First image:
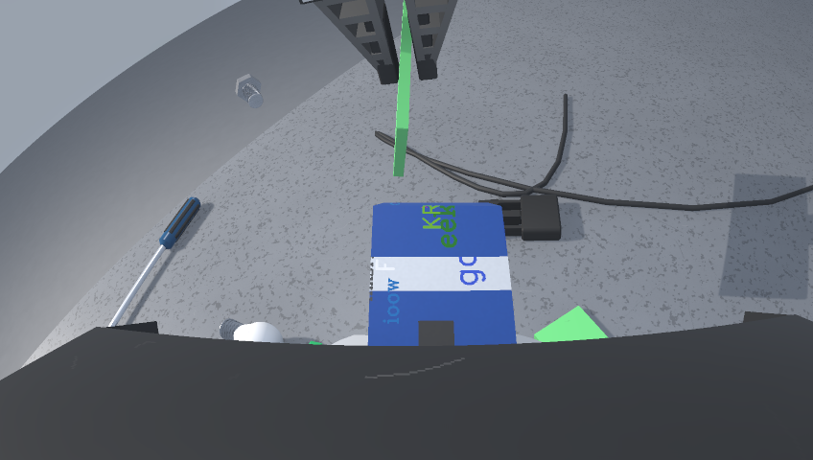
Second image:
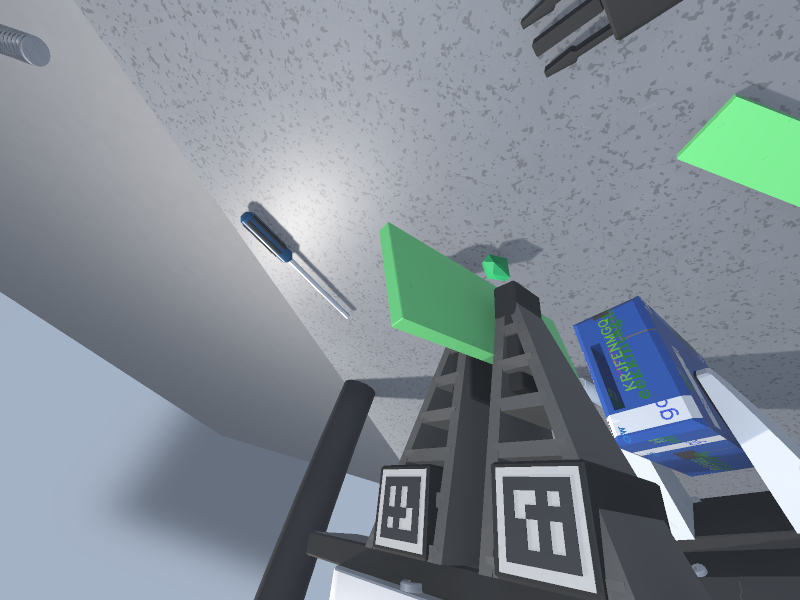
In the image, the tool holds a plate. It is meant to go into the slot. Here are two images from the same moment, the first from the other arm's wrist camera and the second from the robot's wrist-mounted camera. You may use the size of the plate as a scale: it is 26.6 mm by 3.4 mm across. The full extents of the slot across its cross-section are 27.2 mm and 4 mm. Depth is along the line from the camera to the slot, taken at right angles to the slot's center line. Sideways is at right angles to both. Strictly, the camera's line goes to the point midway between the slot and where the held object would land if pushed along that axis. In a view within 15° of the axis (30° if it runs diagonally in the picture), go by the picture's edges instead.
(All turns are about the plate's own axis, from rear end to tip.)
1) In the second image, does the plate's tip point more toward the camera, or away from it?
away
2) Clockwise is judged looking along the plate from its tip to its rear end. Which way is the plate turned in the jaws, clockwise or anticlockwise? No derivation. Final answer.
clockwise
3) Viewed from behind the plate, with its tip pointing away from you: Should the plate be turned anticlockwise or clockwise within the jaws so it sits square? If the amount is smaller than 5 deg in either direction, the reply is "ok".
clockwise
